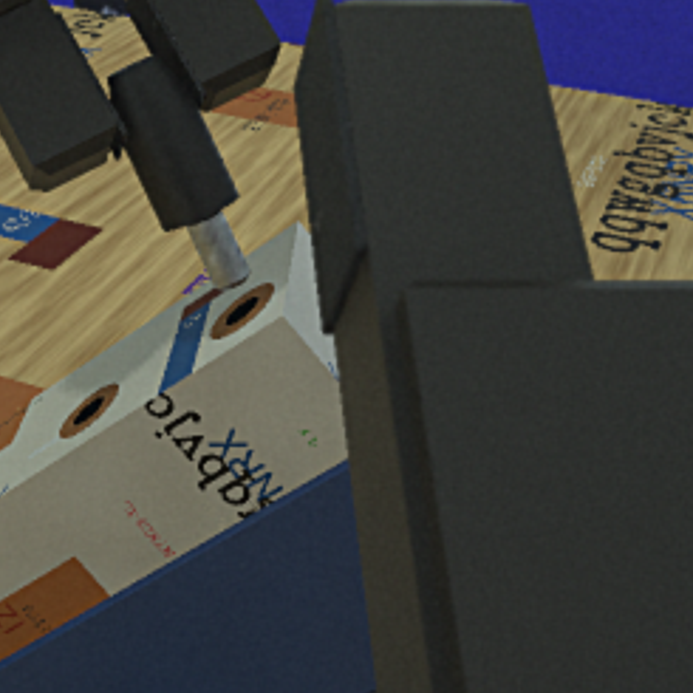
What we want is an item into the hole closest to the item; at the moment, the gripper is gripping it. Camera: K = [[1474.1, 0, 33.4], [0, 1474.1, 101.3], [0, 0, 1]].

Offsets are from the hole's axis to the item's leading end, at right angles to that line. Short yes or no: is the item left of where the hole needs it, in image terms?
No
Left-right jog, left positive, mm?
2 mm
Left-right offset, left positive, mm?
-2 mm
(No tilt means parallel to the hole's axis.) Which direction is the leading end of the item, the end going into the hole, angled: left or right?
left
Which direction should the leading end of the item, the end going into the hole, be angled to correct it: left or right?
right
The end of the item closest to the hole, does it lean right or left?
It leans left.
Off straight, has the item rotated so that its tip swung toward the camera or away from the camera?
Toward the camera
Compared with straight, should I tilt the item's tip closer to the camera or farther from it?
Farther from the camera.
